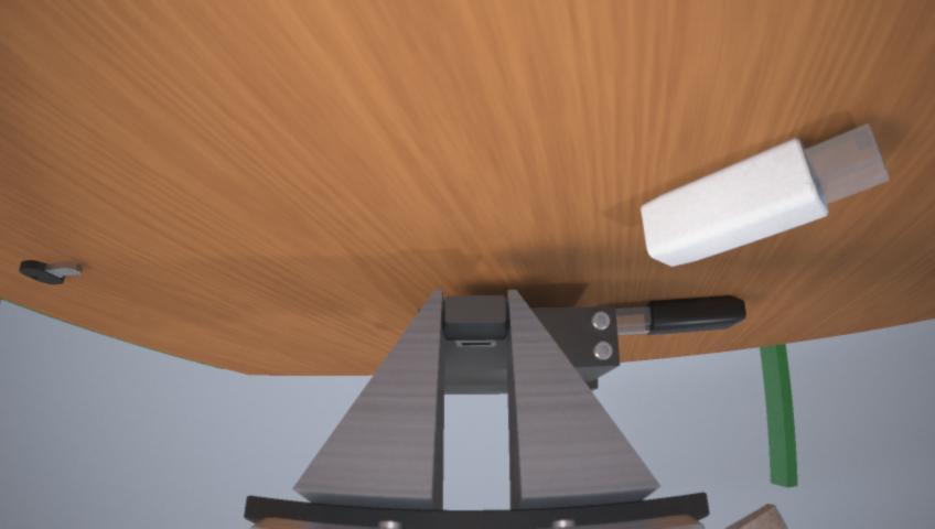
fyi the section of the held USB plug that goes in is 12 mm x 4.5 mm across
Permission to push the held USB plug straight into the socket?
Yes. It's lined up and straight, so guide it straight in.
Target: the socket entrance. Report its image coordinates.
x=476, y=338
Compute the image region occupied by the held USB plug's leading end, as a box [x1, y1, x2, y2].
[456, 328, 495, 343]
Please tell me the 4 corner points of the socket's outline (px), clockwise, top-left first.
x=456, y=330, x=496, y=330, x=496, y=346, x=455, y=346
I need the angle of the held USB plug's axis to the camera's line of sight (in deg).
12
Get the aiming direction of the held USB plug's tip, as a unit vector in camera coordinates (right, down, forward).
[0.02, 0.35, 0.94]
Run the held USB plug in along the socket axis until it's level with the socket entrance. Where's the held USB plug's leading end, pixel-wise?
x=475, y=337
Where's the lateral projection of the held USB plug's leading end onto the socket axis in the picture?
x=476, y=336
